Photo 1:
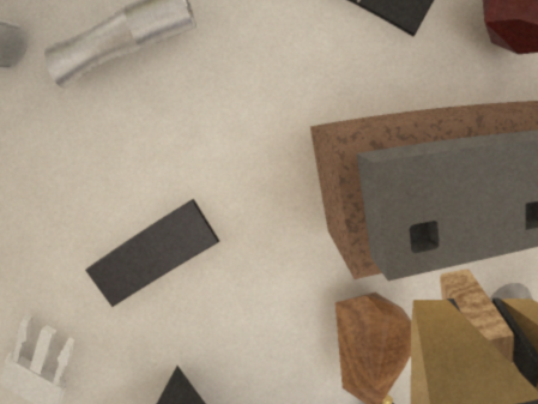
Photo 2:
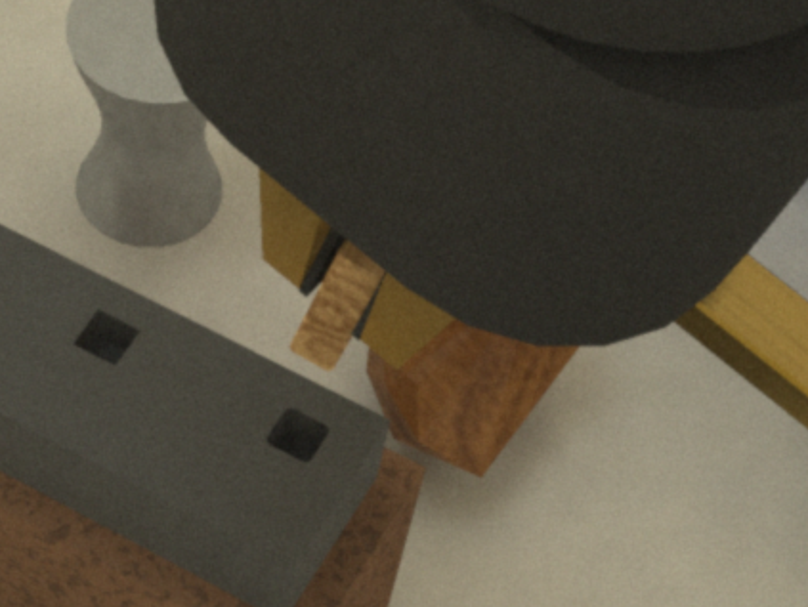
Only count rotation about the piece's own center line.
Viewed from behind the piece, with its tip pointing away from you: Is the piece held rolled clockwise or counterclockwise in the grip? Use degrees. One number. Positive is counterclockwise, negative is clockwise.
+12
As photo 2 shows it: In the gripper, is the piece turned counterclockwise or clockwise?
counterclockwise
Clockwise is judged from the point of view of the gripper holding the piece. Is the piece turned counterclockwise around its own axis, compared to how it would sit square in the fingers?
yes
